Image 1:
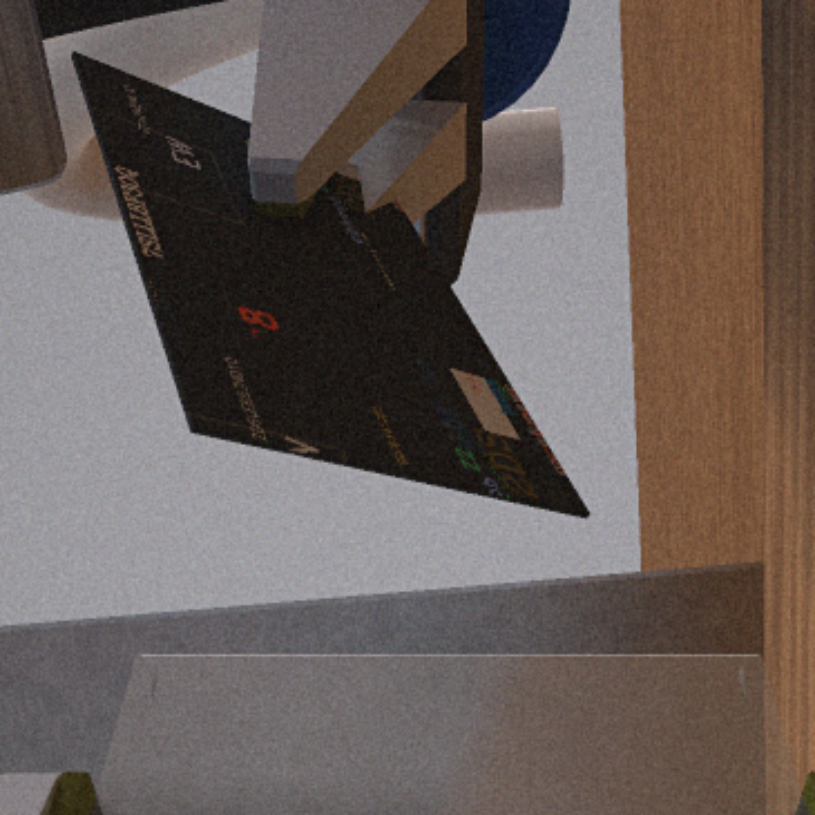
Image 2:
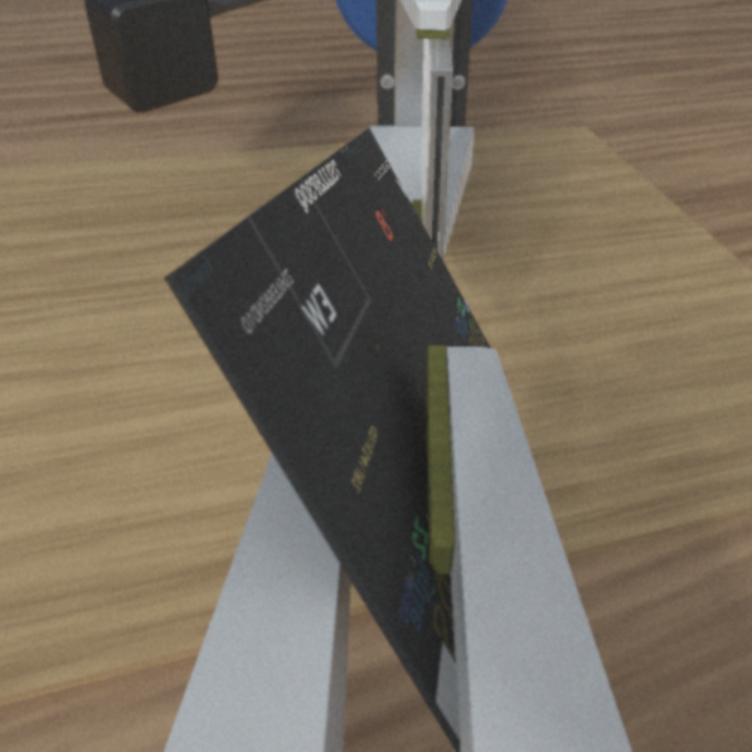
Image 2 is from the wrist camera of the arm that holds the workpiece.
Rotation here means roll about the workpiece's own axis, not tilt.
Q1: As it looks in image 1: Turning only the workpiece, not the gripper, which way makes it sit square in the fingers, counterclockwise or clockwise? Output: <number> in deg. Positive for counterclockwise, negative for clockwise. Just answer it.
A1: +30
